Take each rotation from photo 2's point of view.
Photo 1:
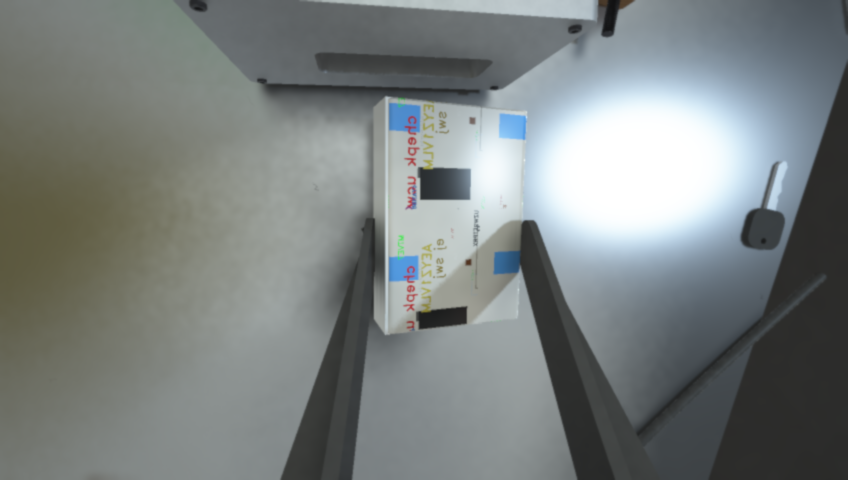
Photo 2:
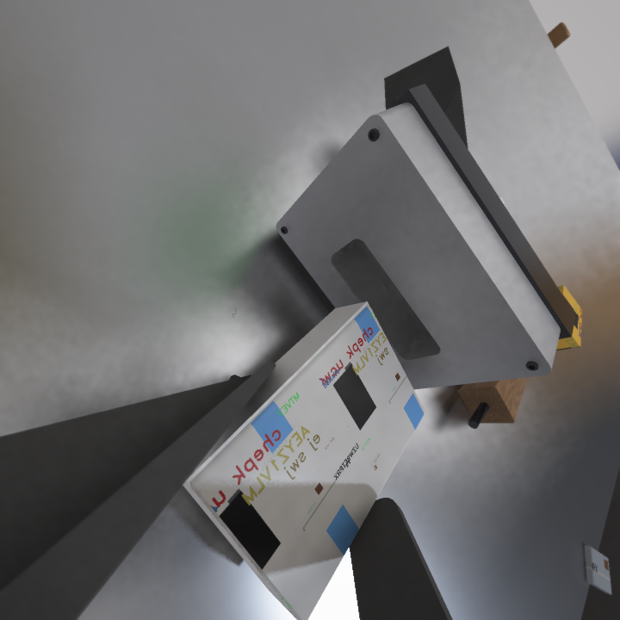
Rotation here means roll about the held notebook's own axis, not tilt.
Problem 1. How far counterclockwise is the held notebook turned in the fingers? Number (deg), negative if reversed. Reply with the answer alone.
-19
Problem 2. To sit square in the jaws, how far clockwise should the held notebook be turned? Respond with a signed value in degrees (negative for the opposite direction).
-19
